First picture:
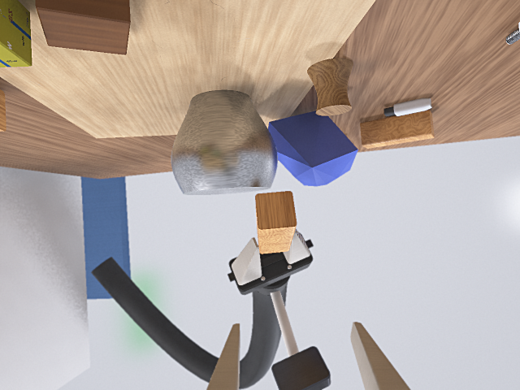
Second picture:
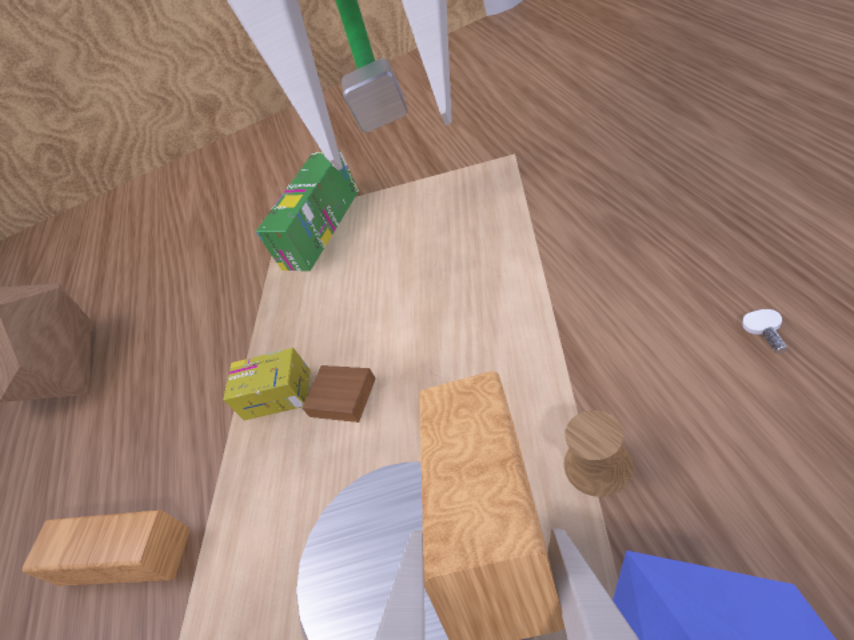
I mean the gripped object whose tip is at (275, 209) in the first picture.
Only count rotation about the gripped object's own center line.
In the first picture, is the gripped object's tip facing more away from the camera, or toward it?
Toward
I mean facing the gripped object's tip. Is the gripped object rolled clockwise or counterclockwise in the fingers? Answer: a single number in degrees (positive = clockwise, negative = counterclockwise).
18
